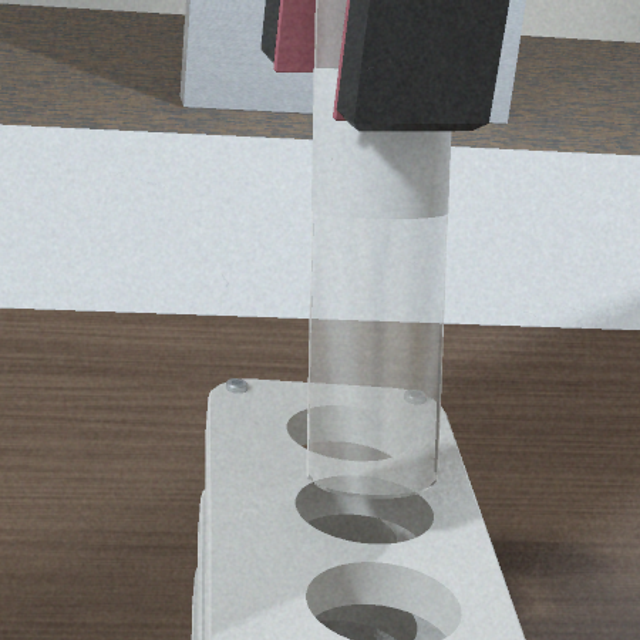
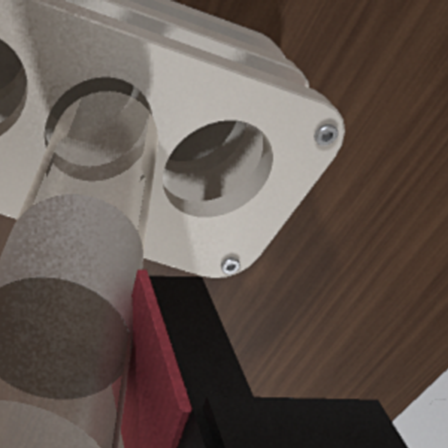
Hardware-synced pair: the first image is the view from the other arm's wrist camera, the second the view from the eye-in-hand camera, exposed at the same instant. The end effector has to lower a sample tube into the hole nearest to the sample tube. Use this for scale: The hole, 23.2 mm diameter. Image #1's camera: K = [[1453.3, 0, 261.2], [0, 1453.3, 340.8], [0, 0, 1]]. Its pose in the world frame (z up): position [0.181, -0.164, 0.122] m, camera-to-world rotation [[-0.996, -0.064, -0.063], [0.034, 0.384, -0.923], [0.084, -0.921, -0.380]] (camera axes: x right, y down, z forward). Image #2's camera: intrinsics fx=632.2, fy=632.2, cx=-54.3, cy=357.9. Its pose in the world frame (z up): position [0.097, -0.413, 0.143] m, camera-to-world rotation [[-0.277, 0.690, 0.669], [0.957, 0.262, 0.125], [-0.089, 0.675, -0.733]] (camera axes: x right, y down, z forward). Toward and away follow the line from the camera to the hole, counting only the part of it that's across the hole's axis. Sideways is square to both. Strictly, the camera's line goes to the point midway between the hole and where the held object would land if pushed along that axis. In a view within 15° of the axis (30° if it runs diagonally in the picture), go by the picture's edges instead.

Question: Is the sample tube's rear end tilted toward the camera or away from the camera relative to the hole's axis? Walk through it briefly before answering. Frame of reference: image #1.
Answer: If it were straight, the sample tube would be seen about 63° from end-on
It's seen about 73° from end-on
Its rear end leans 73 - 63 = 10° away from the camera, so its leading end points toward the camera
So: Away
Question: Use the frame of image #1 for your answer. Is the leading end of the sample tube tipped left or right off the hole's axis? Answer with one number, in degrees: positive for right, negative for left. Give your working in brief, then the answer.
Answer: Leading end at [371, 480]
50 mm back along its center line: [380, 176]
If it were straight, that would be at [408, 189]
The difference has a component of 30.2 px left
At about 6.48 px/mm, that's 30.2 / 6.48 = 4.7 mm
Its rear end leans asin(4.7 / 50) = 5° that way, so its leading end points right
So: 5
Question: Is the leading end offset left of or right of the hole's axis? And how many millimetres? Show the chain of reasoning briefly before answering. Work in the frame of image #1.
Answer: Leading end at [371, 480], hole at [364, 508]
Gap along the axis ≈ 5.6 mm
Pushed straight in, it lands at [367, 510]
Its miss has a component of 3.7 px right
Scale that way ≈ 6.03 px/mm
Offset = 3.7 / 6.03 = 0.6 mm
So: Right, 0.6 mm
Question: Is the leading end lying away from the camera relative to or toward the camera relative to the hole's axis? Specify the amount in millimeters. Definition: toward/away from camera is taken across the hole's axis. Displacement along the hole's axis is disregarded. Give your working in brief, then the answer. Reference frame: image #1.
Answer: Image #1: leading end at [371, 480], hole at [364, 508]
Image #2: leading end at [104, 142], hole at [97, 132]
Let g be the gap along the axis, d the offset away from image #1's camera, and s the offset to the right in image #1
s ≈ 0.6 mm
In image #1 it looks 4.6 mm out along the axis: 0.88 g + 0.48 d = 4.6
In image #2 it looks 2.3 mm out along the axis: 0.41 g - 0.65 d - 0.64 s = 2.3
Solving: g = 5.6 mm, d = -0.6 mm
So: Toward, 0.6 mm
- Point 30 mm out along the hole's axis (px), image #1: [385, 342]
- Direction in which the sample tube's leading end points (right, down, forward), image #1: [-0.01, 0.98, 0.20]
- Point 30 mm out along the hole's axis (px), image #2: [112, 199]
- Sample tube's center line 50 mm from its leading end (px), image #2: [68, 274]
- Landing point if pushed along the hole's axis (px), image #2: [102, 131]
